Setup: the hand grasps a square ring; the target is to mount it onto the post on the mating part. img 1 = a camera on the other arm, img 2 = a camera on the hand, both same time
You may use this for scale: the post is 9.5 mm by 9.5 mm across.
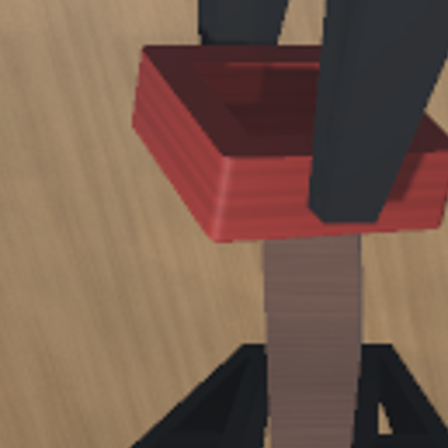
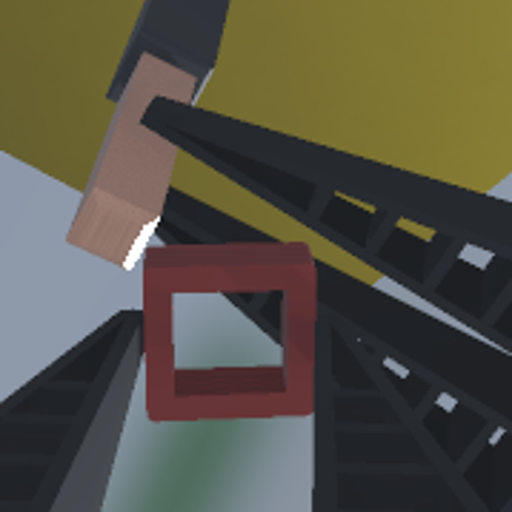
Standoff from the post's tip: 5 mm
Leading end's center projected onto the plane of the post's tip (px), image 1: (284, 225)

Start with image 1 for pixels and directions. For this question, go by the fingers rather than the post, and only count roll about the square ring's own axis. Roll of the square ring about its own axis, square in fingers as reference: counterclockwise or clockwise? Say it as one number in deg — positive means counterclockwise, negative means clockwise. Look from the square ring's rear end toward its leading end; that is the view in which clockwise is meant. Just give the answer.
+1
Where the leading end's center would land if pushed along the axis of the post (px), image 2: (230, 298)
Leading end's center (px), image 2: (228, 318)
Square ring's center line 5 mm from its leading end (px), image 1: (292, 124)
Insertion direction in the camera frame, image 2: [0.02, -0.46, 0.89]
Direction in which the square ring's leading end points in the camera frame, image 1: [-0.20, 0.88, 0.43]

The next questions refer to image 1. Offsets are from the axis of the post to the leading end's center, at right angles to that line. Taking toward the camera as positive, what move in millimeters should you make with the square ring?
-18 mm

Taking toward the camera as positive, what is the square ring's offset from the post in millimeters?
18 mm

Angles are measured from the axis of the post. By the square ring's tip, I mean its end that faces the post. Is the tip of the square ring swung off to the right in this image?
No.
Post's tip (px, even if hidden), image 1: (310, 144)
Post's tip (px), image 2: (110, 234)
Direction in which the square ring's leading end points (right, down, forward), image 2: [-0.10, -0.31, 0.94]
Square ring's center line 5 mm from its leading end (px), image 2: (229, 334)
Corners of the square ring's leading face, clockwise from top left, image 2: (143, 244), (310, 241), (307, 387), (148, 393)

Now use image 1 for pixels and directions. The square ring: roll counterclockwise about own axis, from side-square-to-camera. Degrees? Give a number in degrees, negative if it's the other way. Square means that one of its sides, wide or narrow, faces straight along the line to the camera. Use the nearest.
+27

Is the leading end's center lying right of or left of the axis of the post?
Left

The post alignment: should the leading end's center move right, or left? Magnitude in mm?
Right, 3 mm
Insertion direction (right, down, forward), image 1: [0.00, 0.91, 0.41]
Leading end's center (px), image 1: (282, 176)
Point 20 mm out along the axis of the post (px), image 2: (82, 321)

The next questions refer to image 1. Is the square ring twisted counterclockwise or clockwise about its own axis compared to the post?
Counterclockwise

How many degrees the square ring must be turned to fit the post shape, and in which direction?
27° clockwise
